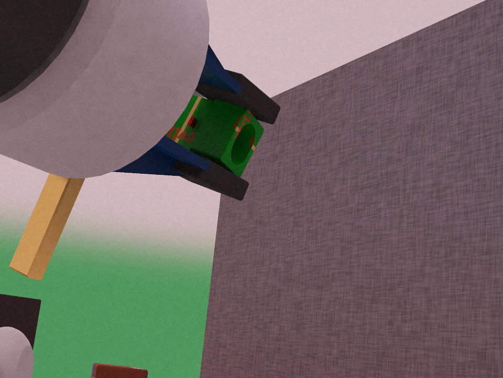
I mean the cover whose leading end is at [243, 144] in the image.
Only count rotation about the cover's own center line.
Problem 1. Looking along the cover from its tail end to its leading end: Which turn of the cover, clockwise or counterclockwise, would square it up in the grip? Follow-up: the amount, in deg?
Clockwise, 8.7°
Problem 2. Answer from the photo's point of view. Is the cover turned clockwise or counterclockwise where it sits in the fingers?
Clockwise
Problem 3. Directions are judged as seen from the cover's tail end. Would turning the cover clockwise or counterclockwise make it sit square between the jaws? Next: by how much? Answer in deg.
Clockwise, 8.7°
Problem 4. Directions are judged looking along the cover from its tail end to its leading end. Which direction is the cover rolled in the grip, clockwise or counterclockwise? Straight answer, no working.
Counterclockwise
